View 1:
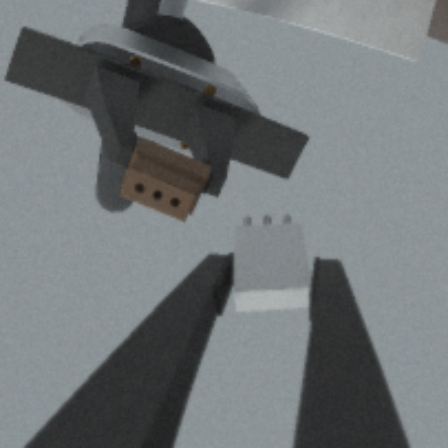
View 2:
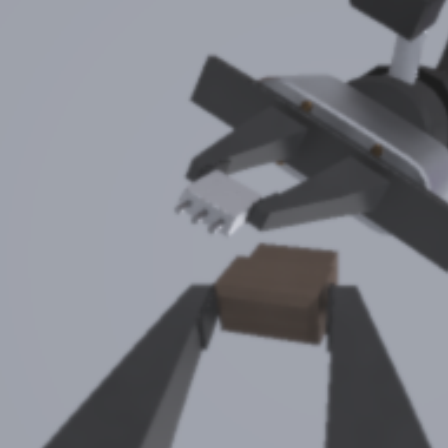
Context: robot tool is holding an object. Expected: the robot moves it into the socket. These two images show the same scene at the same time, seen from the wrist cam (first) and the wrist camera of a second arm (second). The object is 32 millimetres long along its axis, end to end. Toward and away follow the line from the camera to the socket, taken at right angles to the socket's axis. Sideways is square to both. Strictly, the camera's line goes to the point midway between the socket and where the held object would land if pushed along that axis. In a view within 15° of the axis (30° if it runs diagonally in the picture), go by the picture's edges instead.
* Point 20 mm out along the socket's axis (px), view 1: (143, 226)
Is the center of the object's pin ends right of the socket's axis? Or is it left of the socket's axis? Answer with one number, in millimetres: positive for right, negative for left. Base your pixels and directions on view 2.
-26.0
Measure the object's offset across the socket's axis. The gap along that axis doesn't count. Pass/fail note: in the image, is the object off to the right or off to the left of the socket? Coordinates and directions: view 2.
Off to the left
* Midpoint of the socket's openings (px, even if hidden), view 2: (299, 262)
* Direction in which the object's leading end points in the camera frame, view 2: [-0.14, 0.34, -0.93]
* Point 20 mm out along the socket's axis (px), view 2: (322, 227)
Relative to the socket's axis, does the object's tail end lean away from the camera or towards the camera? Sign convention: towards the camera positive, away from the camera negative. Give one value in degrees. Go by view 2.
-9
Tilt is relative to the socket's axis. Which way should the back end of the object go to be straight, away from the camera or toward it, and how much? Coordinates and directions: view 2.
Toward the camera, 9 degrees.
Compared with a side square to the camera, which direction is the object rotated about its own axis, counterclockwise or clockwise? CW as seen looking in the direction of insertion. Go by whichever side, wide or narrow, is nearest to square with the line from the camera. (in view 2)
Clockwise
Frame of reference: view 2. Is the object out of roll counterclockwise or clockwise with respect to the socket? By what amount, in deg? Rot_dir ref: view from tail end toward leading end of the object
27° counterclockwise
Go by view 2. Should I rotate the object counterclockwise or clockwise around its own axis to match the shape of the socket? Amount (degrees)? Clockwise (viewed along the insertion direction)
27° clockwise
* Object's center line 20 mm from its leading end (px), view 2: (222, 200)
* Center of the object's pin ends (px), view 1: (267, 218)
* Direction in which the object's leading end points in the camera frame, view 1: [-0.17, -0.57, 0.81]
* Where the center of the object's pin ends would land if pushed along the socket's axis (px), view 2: (188, 225)
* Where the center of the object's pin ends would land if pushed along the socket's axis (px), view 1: (267, 213)
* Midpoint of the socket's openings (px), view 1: (157, 195)
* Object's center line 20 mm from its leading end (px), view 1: (271, 265)
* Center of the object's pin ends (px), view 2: (194, 220)
